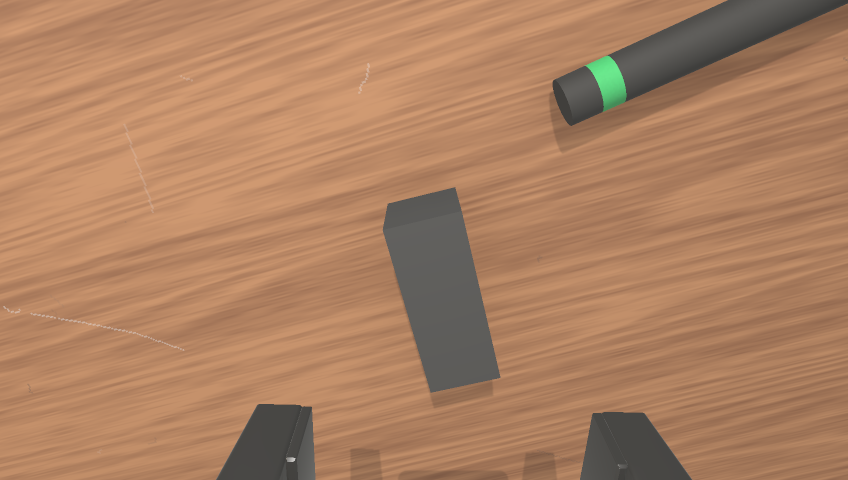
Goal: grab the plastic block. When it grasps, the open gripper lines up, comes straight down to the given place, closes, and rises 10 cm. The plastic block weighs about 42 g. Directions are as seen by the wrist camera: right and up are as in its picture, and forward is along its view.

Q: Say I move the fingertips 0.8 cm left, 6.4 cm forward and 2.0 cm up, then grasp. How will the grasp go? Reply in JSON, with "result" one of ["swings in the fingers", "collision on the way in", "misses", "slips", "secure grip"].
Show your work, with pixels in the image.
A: Open fingertips: (330, 313) and (502, 318)
Their height above the table: 2.2 cm
Way in: clear.
The fingers overlap it by 0.7 cm from their tips.
Width at the pads: 2.6 cm
Once gripped, the pads press on it head-on.
Weight: about 42 g
Center of mass: (443, 289), 0.7 cm horizontally from the middle of where it's gripped
The pads can hold that.
Answer: {"result": "secure grip"}
